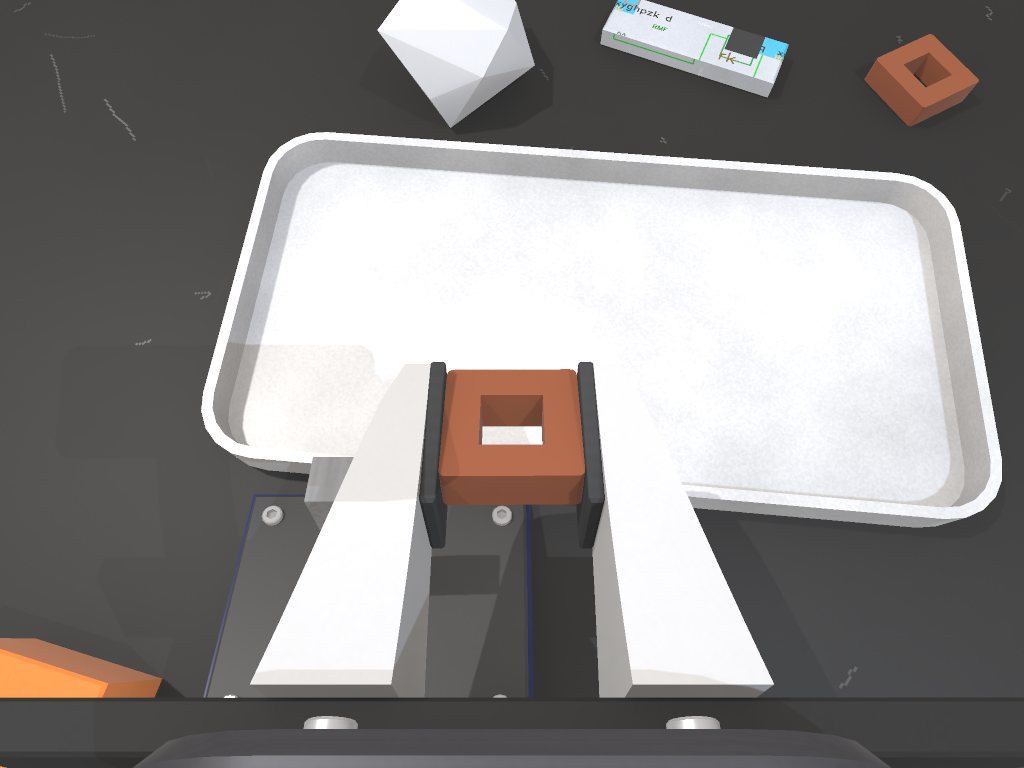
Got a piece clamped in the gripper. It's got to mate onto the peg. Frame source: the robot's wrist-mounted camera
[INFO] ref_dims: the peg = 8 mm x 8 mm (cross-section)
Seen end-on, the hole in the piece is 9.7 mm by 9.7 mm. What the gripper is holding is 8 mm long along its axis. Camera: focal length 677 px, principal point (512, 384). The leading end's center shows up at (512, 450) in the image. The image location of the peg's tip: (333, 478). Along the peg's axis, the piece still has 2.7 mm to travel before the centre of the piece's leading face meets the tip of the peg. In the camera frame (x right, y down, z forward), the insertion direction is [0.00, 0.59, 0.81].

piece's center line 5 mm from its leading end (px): (511, 430)
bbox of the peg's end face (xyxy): [304, 456, 361, 501]
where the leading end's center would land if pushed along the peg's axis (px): (512, 458)
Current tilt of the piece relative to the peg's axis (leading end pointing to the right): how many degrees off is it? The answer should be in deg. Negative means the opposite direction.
-1
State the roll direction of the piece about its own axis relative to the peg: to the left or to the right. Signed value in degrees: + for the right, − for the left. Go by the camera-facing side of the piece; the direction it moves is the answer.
0
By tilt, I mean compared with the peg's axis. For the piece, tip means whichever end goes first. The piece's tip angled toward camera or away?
toward
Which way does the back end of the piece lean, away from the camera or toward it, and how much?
Away from the camera, 7 degrees.
